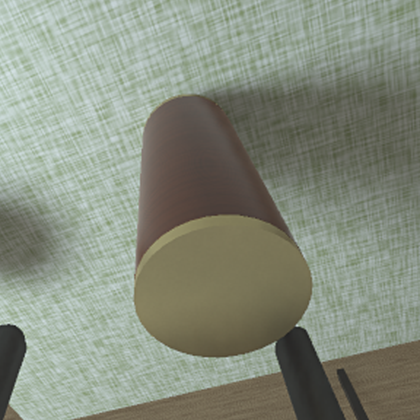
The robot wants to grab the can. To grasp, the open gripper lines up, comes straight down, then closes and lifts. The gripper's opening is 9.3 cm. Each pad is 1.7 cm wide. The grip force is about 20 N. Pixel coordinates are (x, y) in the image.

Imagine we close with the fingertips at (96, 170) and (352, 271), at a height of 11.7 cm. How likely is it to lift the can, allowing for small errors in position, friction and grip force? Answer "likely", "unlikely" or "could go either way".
could go either way
